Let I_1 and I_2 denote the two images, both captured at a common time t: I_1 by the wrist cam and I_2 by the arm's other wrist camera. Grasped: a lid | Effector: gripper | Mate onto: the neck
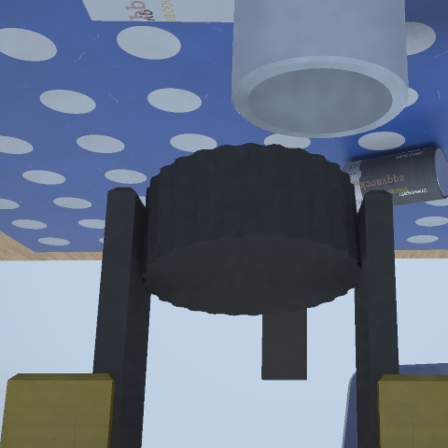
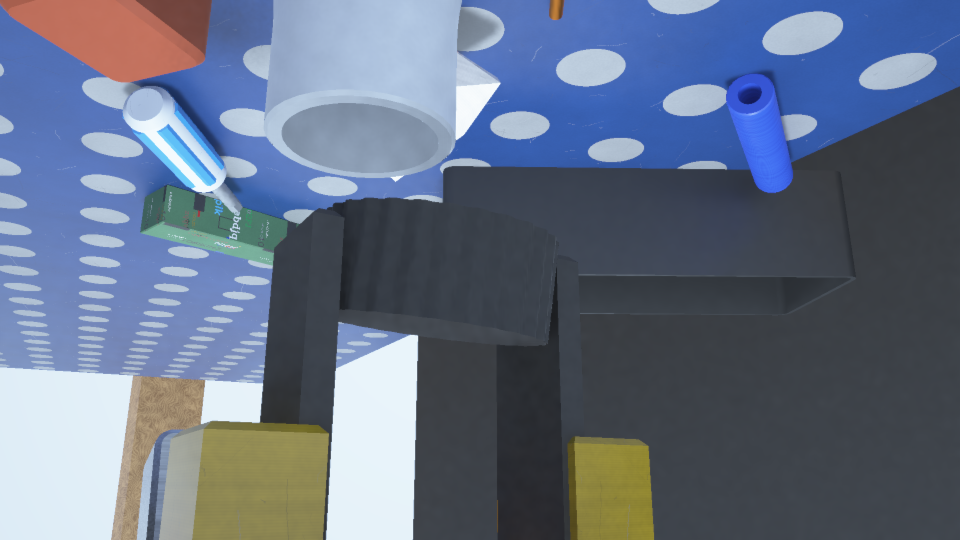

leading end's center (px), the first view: (251, 198)
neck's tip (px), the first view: (319, 104)
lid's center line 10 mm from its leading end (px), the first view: (252, 253)
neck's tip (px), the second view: (361, 141)
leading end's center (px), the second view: (443, 231)
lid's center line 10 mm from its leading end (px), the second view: (433, 296)
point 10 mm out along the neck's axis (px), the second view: (358, 201)
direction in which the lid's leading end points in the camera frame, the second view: [0.13, -0.98, 0.17]
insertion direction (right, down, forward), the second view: [0.00, -0.96, 0.28]
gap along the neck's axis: 14.6 mm
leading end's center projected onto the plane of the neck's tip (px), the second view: (444, 142)
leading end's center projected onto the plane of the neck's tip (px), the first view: (253, 119)
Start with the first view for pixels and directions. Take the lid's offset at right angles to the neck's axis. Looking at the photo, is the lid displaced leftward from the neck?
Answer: Yes
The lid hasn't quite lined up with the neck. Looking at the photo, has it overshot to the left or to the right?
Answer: It has overshot to the left.
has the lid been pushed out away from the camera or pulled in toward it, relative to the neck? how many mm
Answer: pushed out away from the camera, 6.3 mm
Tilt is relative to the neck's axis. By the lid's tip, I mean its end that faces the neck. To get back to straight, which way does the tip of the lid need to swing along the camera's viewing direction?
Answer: Toward the camera
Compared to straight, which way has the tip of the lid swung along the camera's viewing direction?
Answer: Away from the camera
